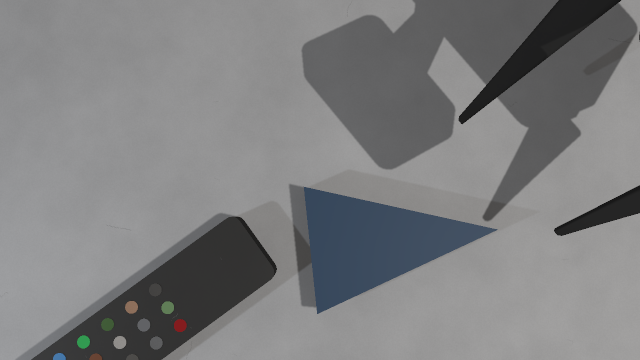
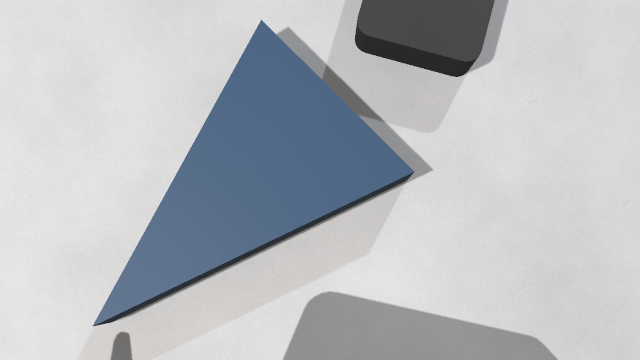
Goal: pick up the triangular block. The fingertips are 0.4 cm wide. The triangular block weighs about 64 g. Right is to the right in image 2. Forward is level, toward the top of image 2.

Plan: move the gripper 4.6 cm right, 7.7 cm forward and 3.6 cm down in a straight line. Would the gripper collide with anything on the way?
Yes.
